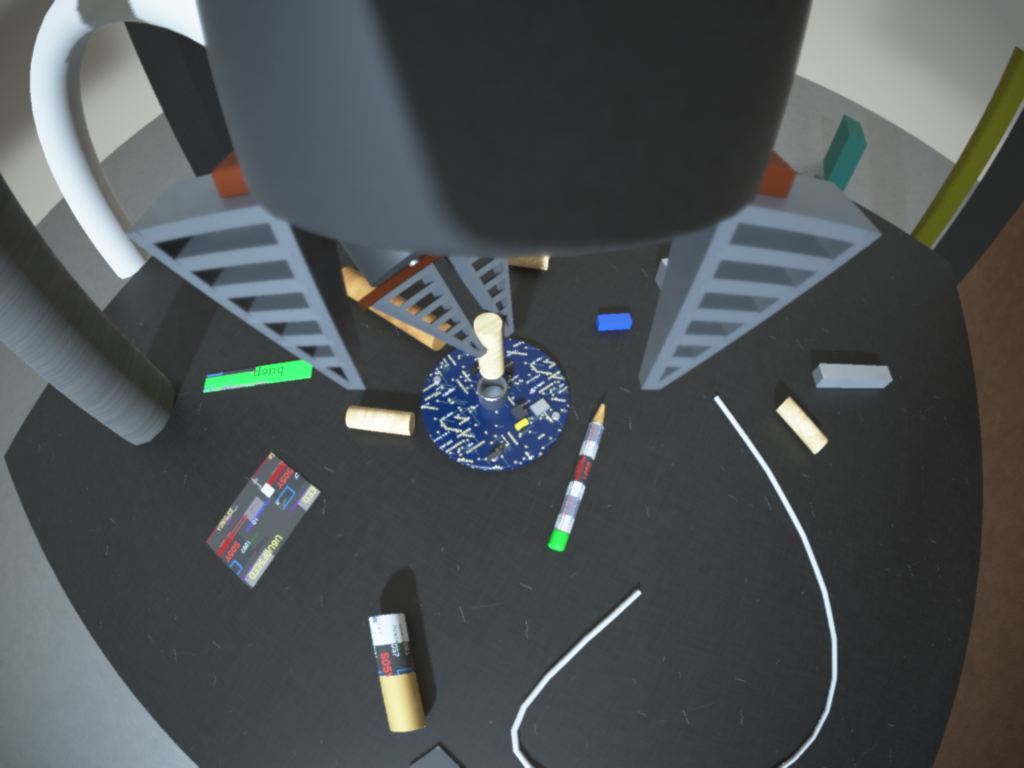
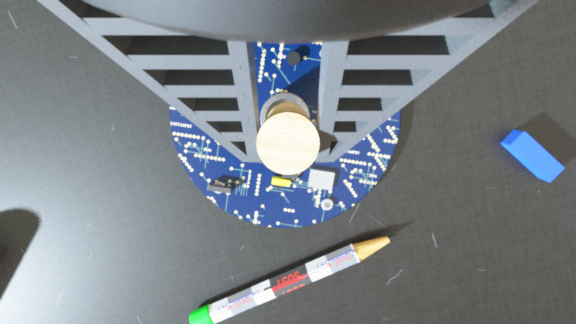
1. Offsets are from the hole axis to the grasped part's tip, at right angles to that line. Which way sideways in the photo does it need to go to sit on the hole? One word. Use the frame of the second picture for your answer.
left
